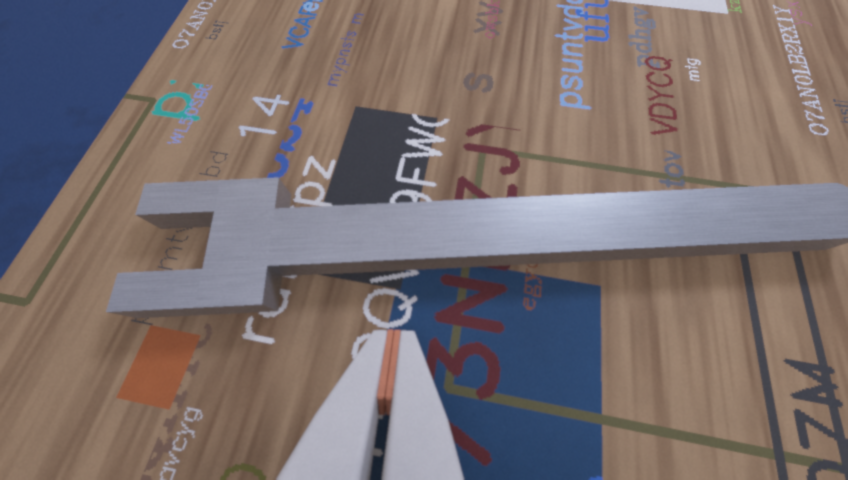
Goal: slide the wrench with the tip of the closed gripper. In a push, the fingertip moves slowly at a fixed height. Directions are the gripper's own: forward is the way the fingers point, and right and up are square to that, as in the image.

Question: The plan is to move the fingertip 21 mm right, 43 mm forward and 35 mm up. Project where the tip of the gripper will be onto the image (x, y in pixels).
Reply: (460, 183)

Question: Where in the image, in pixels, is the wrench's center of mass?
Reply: (463, 234)

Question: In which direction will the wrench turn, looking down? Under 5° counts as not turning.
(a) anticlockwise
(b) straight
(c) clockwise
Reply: c
